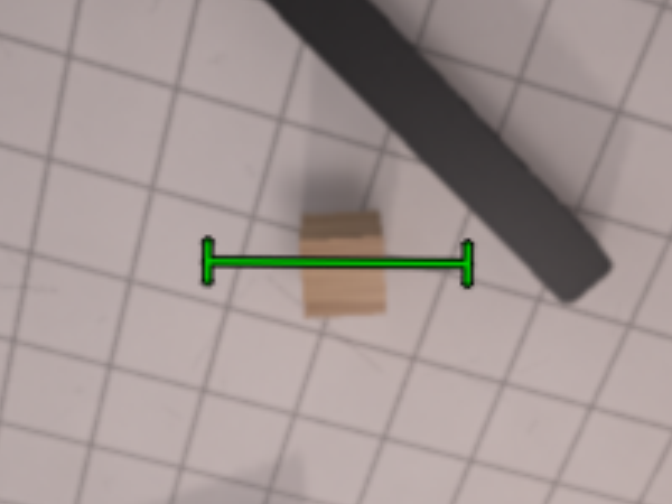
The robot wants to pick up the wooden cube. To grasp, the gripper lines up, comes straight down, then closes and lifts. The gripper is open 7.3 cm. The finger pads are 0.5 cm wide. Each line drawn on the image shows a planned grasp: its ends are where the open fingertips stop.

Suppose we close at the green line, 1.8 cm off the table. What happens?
It's held firmly, and lifts cleanly.
